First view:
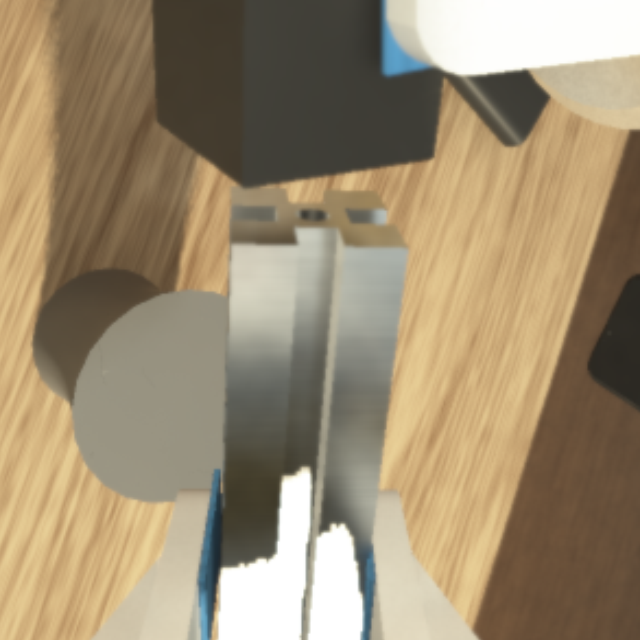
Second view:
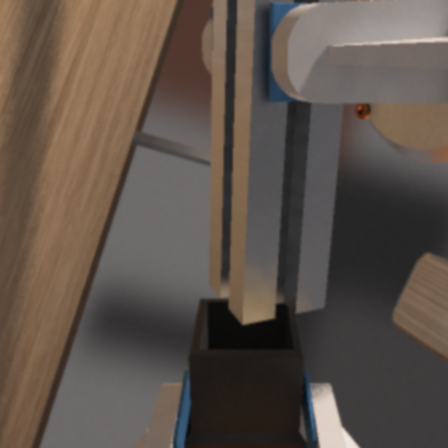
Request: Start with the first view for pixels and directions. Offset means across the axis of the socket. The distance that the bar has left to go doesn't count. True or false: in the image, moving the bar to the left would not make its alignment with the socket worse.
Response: True

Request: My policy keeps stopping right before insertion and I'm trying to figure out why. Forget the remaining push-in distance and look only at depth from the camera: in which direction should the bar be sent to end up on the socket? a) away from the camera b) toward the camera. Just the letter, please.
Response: a

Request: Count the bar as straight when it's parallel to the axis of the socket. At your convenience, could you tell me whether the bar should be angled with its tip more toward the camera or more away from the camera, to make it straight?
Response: Toward
